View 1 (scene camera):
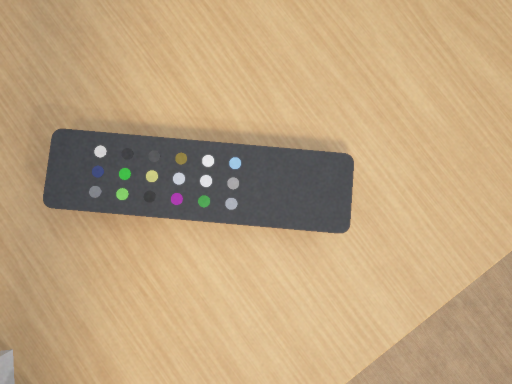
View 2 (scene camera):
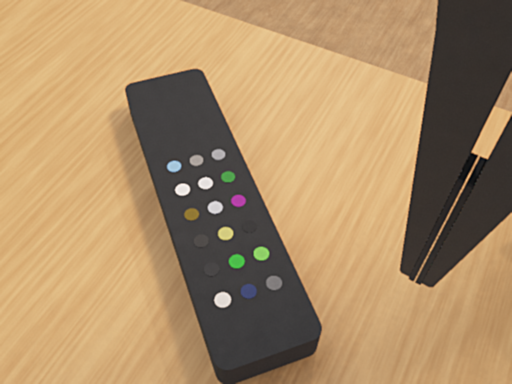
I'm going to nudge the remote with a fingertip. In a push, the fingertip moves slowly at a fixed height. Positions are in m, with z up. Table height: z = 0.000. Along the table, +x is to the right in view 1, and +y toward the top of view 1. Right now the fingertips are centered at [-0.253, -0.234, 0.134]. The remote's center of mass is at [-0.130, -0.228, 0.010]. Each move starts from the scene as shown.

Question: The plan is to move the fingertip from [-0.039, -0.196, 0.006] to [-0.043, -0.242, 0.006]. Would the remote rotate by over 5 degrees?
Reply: Yes.

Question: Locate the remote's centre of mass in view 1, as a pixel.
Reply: [202, 182]

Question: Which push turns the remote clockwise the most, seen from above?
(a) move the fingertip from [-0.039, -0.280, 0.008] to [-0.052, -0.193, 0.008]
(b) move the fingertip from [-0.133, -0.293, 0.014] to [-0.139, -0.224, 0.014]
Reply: (b)

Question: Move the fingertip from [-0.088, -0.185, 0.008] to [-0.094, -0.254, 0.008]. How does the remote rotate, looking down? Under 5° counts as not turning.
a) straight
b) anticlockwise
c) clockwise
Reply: c

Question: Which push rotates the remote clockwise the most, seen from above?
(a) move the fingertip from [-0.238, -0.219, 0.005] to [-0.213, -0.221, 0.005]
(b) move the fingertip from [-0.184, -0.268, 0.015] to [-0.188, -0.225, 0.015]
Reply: (b)

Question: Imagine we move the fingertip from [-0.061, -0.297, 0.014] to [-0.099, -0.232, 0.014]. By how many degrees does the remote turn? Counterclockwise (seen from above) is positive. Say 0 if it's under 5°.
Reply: 16

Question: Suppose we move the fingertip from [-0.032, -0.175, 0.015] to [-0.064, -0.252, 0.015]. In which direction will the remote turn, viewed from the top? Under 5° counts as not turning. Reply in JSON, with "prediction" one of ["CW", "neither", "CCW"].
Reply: {"prediction": "CW"}

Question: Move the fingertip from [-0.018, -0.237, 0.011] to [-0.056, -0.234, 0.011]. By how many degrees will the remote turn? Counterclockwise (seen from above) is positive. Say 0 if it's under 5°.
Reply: 0
